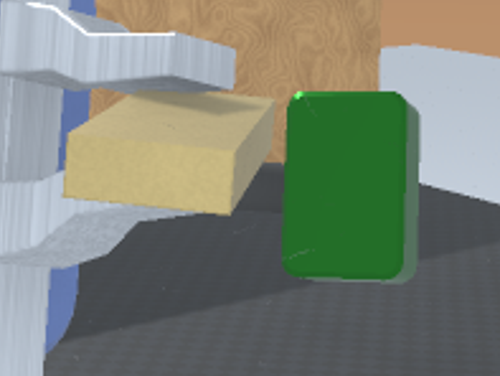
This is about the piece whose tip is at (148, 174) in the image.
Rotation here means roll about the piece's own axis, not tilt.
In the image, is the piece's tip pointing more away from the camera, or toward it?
toward

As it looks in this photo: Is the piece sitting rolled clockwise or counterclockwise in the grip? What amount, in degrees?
clockwise, 4°
